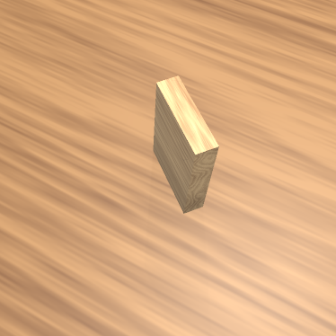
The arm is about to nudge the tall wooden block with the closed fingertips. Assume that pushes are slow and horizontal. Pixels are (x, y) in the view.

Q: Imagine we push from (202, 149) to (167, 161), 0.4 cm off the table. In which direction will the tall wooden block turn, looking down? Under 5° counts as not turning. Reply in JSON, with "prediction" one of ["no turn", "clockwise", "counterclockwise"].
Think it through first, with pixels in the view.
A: In the view, it goes mostly left.
The center of mass is at (181, 148). Projected to the push's height, it's at (177, 175).
The push's line passes above the center of mass.
Pushing left, above the center of mass, turns it counterclockwise.
Answer: {"prediction": "counterclockwise"}
